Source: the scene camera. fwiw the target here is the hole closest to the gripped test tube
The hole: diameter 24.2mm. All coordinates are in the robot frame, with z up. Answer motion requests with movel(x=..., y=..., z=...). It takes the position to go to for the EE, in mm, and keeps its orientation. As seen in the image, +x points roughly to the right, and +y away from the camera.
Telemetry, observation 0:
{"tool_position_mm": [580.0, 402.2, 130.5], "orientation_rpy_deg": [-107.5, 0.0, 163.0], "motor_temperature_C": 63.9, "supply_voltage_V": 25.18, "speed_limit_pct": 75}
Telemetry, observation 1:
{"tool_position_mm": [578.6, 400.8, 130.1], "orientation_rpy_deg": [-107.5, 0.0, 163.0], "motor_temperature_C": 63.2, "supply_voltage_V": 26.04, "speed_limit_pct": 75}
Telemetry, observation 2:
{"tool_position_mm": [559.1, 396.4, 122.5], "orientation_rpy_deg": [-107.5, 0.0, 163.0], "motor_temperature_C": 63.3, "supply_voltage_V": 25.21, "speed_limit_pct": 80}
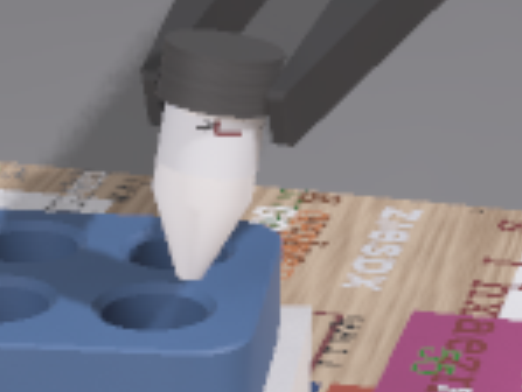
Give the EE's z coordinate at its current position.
122.5
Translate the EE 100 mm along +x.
movel(x=659.1, y=396.4, z=122.5)
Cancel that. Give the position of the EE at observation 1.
[578.6, 400.8, 130.1]
